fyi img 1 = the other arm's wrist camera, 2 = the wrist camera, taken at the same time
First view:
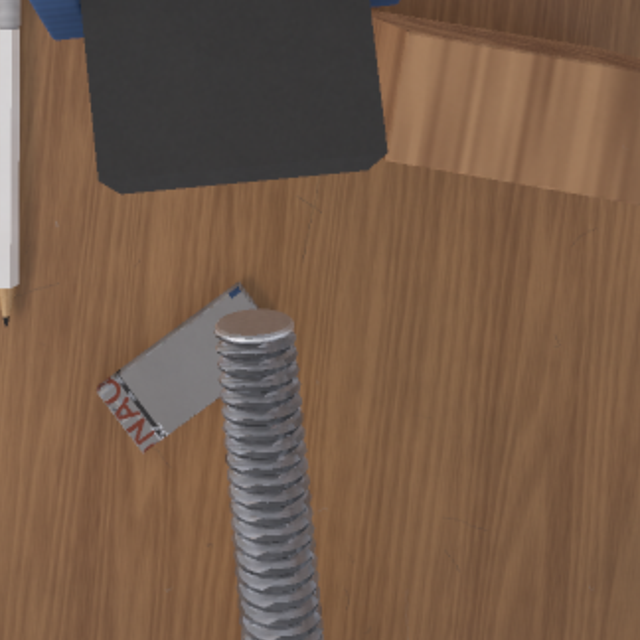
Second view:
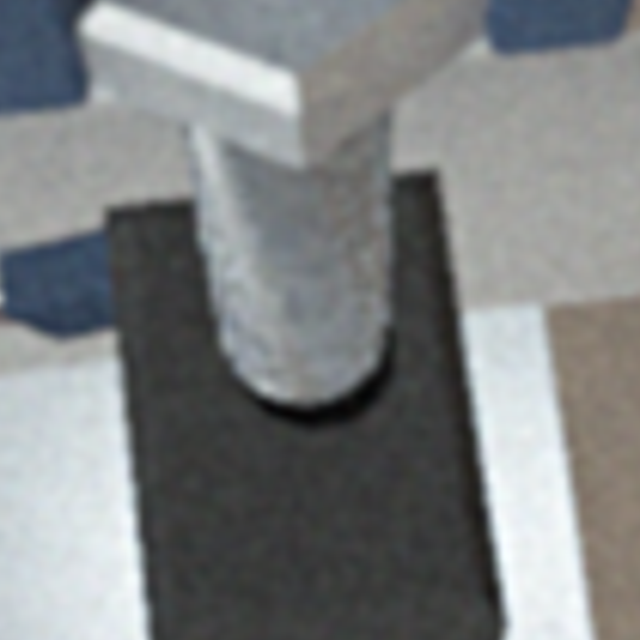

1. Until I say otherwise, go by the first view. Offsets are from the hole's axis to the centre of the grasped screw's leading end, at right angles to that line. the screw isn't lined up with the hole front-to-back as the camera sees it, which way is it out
forward, toward the camera

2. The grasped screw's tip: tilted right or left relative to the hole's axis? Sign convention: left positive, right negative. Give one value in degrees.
-1.1

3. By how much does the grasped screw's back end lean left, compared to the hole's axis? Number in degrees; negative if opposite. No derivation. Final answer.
1.1

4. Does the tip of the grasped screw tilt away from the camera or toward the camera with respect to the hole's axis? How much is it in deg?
away, 0.3°

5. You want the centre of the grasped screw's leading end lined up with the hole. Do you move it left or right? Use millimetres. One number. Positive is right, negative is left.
4.0

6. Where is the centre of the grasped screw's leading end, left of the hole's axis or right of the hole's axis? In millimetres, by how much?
left, 4.0 mm

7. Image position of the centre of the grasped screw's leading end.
(253, 321)

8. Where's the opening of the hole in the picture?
(263, 162)

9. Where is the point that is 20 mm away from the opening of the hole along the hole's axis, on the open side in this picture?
(279, 299)

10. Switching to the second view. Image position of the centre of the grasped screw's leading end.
(304, 323)

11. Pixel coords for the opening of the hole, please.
(315, 352)

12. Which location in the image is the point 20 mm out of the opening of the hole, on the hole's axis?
(311, 278)

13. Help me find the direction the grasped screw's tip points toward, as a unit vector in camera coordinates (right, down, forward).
[0.09, 0.40, 0.91]

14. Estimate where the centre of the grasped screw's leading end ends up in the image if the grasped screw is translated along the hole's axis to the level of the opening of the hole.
(309, 403)

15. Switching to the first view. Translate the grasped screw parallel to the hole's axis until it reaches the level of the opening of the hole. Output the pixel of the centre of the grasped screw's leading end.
(236, 166)

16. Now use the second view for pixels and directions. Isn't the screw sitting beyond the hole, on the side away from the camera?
No
